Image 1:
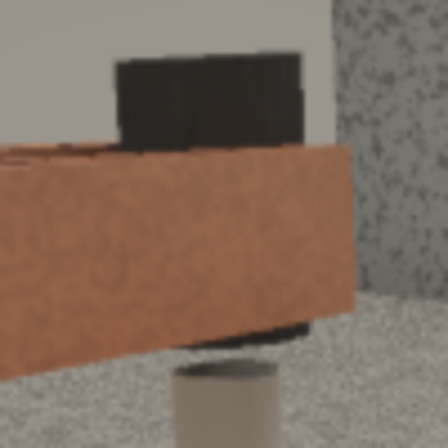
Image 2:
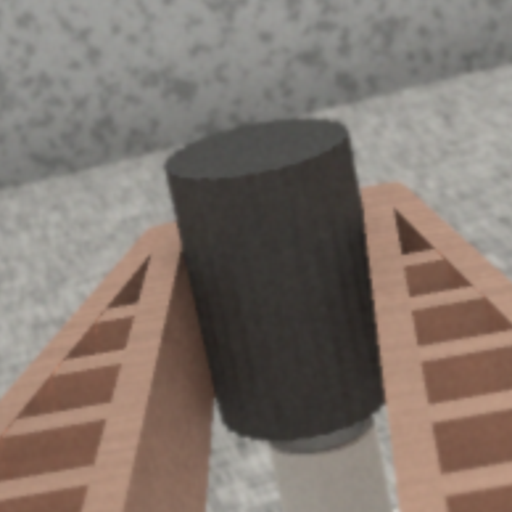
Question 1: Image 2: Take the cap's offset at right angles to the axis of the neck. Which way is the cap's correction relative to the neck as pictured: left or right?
Right
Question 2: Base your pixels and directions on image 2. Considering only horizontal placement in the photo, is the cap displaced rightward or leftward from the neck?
It's displaced leftward.
